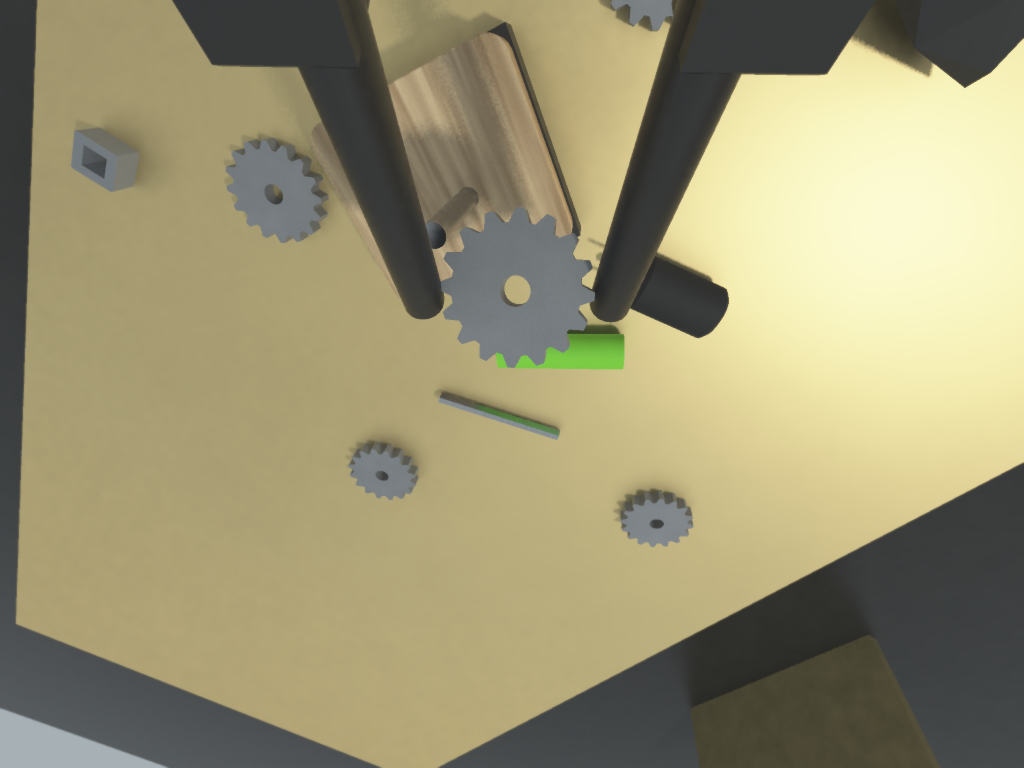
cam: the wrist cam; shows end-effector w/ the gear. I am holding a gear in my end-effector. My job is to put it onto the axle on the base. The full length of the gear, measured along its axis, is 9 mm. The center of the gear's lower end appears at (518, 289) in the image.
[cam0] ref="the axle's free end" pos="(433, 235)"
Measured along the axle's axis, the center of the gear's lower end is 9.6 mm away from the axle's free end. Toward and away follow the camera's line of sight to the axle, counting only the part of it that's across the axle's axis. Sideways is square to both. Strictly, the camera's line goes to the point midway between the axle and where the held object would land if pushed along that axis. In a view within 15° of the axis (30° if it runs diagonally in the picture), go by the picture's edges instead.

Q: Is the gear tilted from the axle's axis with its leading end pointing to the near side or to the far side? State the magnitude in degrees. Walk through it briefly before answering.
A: If it were straight, the gear would be seen about 23° from end-on
It's seen about 9° from end-on
Its tail end leans 23 - 9 = 14° to the near side, so its leading end points to the far side
Answer: 14 degrees to the far side
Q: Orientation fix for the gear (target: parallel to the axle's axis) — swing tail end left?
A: No
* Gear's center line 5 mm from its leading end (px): (516, 290)
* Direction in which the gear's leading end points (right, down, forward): [0.15, -0.26, 0.95]
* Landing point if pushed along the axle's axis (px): (522, 279)
